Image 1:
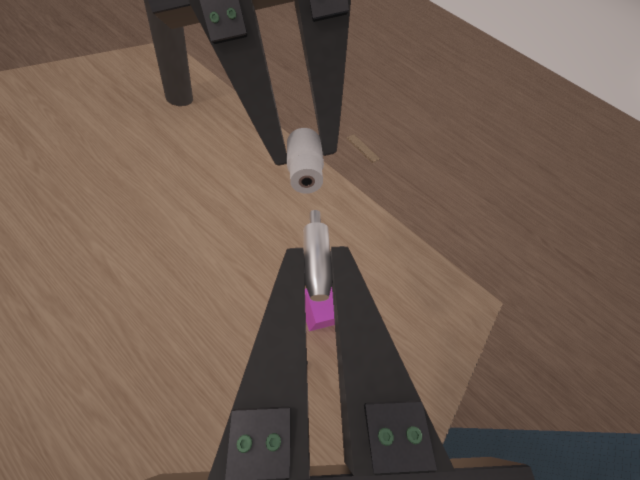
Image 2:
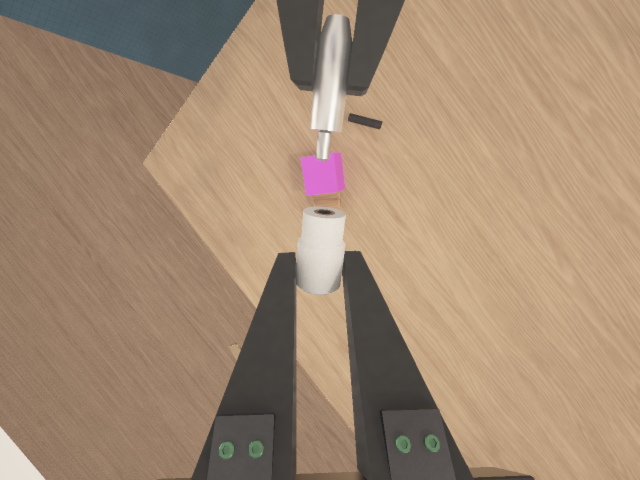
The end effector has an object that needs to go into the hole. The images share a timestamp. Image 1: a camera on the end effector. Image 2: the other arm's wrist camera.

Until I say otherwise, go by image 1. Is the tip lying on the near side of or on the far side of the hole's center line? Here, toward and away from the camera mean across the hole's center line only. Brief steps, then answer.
Image 1: tip at (314, 212), hole at (306, 181)
Image 2: tip at (322, 160), hole at (324, 212)
Let g be the gap along the axis, d the offset away from image 1's camera, and s the offset to the right in image 1
s ≈ 2.9 mm
In image 1 it looks 15.3 mm out along the axis: 0.68 g + 0.73 d - 0.01 s = 15.3
In image 2 it looks 20.1 mm out along the axis: 0.96 g + 0.26 d = 20.1
Solving: g = 20.4 mm, d = 2.0 mm
Answer: far side

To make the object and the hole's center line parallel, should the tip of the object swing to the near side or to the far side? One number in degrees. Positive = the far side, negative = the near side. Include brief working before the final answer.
If it were straight, the object would be seen about 49° from end-on
It's seen about 51° from end-on
Its rear end leans 51 - 49 = 2° to the far side, so its tip points to the near side
Answer: +2

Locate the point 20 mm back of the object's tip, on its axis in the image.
(316, 245)

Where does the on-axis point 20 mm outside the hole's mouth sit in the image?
(308, 209)

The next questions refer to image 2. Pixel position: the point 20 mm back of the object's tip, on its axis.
(328, 104)

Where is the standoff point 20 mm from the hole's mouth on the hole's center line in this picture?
(329, 162)

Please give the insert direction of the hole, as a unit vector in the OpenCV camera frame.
[-0.08, 0.92, 0.38]

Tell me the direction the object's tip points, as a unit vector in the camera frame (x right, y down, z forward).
[-0.11, 0.93, 0.35]

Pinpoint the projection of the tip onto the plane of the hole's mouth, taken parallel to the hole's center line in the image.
(317, 210)

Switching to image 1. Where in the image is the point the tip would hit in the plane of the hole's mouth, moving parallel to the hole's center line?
(312, 184)

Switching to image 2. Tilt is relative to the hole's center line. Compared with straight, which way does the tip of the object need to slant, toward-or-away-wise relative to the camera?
Away from the camera

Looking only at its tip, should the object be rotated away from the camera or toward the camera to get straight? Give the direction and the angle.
Away from the camera, 2°

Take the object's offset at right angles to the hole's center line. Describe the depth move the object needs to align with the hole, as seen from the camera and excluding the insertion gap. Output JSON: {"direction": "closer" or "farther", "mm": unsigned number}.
{"direction": "closer", "mm": 2.1}

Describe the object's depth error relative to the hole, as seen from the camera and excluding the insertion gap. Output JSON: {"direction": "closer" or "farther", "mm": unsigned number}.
{"direction": "farther", "mm": 2.1}
